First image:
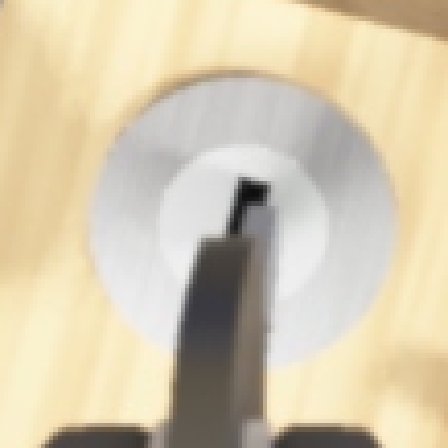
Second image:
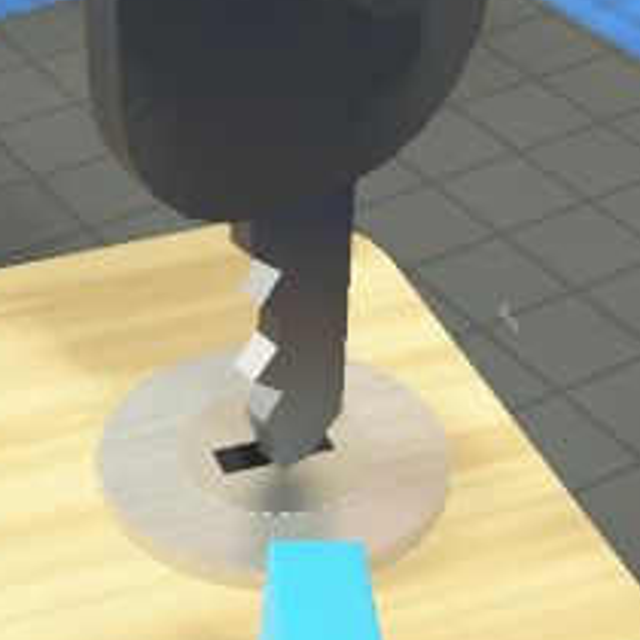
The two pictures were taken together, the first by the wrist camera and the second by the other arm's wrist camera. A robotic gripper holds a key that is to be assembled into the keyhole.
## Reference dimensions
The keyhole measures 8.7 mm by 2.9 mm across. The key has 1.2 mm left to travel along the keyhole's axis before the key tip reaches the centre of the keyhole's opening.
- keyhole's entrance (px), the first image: (243, 227)
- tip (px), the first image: (266, 238)
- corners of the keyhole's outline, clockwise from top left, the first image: (239, 174), (272, 183), (247, 278), (213, 270)
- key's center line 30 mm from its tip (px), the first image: (230, 434)
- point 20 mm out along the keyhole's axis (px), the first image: (218, 341)
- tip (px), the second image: (285, 454)
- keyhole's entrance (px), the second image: (273, 450)
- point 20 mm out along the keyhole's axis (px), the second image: (281, 214)
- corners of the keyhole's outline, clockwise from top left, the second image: (211, 451), (321, 426), (336, 449), (224, 475)
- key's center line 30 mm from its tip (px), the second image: (296, 71)
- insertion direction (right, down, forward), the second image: [0.02, 0.72, 0.69]
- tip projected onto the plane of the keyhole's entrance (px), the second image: (284, 467)
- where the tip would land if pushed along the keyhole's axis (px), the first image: (267, 232)
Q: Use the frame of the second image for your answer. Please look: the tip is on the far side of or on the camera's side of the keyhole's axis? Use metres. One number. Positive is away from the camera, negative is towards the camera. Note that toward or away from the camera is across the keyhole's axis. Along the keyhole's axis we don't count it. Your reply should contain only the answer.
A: -0.002
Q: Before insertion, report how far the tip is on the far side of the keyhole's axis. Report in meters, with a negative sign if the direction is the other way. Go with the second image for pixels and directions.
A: -0.002
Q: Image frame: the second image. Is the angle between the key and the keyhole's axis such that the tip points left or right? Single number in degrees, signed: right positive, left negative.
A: 0.2
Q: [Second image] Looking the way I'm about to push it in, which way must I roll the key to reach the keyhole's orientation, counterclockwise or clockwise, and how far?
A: Clockwise, 15.0°.
